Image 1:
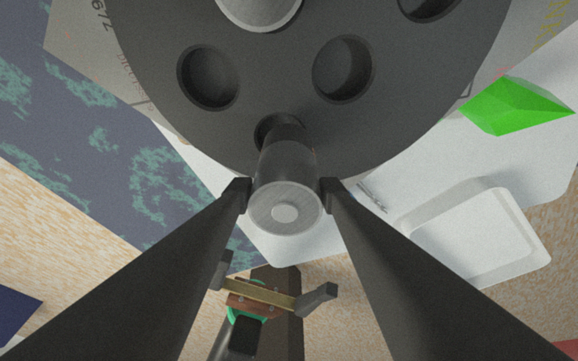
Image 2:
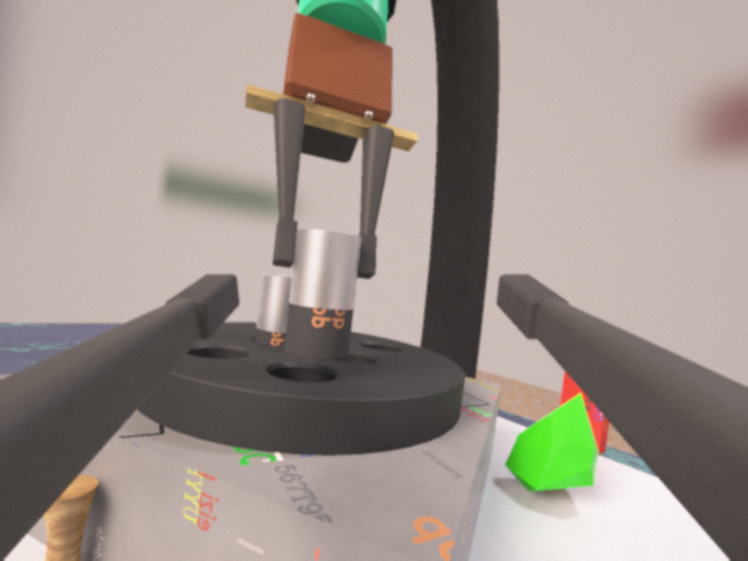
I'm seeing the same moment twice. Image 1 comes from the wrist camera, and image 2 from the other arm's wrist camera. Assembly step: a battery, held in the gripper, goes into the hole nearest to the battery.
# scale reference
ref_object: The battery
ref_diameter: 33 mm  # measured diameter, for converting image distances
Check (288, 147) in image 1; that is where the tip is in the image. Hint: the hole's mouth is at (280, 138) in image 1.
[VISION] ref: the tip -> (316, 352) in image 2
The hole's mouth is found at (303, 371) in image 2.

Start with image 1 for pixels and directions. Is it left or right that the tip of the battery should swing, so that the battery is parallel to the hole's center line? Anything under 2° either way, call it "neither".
neither
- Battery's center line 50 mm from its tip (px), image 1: (285, 195)
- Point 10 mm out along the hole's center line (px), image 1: (280, 145)
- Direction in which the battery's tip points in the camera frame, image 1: [0.02, -0.59, 0.81]
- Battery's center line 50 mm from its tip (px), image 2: (327, 255)
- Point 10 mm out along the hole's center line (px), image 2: (305, 352)
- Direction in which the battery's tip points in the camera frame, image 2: [-0.11, 0.99, 0.01]
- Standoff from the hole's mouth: 11 mm
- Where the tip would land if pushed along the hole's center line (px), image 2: (314, 372)
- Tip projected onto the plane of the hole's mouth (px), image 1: (288, 140)

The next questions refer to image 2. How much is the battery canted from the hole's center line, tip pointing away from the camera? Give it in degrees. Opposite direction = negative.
0.1

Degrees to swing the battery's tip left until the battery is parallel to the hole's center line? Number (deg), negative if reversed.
1.1
